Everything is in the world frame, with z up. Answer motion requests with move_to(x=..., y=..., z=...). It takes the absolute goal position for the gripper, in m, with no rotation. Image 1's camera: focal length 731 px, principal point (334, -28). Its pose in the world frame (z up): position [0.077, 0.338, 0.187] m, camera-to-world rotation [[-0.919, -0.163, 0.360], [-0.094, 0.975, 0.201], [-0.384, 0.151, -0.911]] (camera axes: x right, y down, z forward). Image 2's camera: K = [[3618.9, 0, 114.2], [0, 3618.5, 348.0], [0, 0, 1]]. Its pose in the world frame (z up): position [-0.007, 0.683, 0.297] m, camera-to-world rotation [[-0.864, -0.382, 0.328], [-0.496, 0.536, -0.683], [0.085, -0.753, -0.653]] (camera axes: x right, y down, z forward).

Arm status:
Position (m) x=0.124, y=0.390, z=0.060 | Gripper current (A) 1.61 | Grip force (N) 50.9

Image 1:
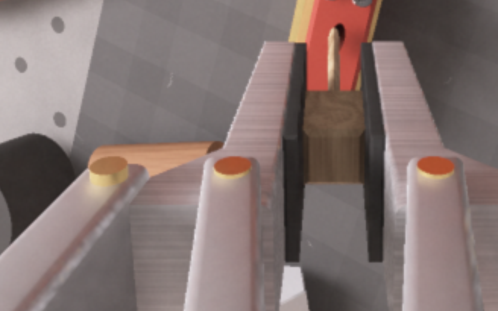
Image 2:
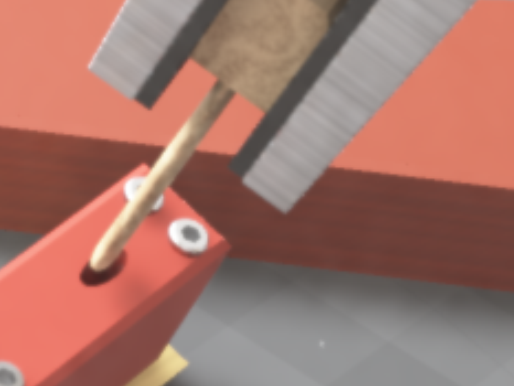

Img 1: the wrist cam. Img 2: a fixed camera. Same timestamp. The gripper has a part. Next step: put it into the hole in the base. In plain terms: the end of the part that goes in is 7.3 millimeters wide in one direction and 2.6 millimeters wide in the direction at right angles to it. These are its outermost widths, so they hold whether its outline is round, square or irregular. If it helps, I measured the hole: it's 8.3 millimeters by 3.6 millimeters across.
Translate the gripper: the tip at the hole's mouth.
move_to(x=0.124, y=0.390, z=0.058)
